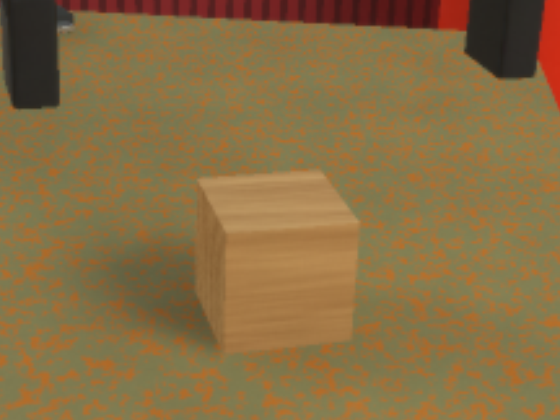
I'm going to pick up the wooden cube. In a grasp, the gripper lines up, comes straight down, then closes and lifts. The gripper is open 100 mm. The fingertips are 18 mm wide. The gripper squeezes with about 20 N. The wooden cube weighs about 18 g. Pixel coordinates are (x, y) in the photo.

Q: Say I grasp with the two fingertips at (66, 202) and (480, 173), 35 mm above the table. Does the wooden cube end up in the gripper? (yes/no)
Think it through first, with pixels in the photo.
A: Way in: clear.
Between the pads: nothing. They close 3 mm short of it.
Answer: no
